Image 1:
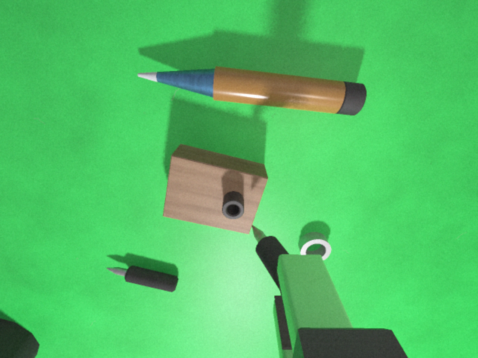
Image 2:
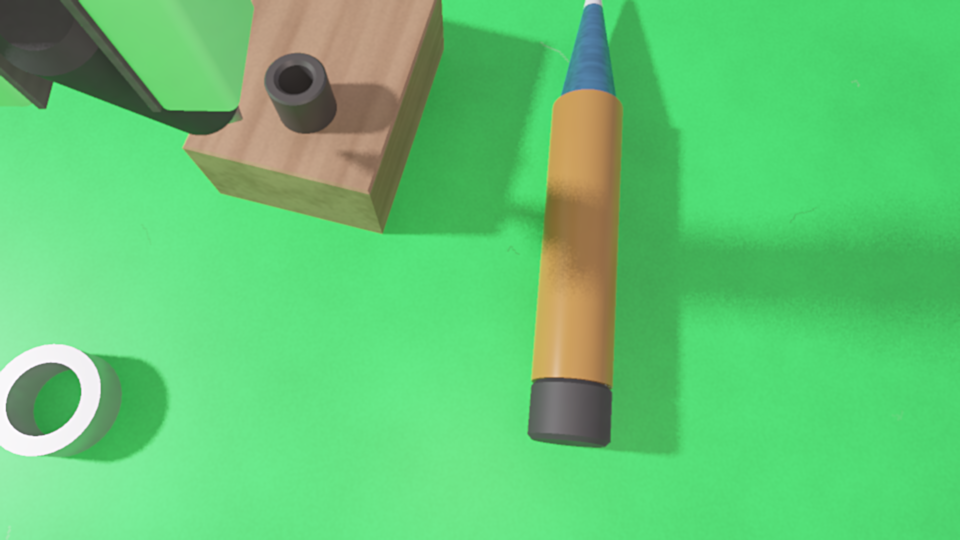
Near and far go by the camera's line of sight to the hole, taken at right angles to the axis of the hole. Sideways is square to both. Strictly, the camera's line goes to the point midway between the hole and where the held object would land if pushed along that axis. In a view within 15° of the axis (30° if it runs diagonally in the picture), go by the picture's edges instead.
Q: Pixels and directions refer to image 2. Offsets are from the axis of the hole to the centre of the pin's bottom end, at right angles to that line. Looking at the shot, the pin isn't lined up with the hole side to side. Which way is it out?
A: Left
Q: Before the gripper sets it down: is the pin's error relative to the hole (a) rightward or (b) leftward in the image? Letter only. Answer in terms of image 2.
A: b
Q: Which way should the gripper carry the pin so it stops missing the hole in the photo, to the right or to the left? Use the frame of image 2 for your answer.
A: It should carry it to the right.
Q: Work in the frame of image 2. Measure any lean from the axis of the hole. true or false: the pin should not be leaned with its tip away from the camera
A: true
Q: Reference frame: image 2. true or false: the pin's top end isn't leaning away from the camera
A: true
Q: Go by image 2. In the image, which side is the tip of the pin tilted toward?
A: Right
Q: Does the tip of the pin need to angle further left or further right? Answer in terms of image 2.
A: Further left
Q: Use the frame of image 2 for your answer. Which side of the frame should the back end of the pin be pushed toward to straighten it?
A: Right
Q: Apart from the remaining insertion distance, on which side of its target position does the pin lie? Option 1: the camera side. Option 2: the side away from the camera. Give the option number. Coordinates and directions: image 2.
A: 1
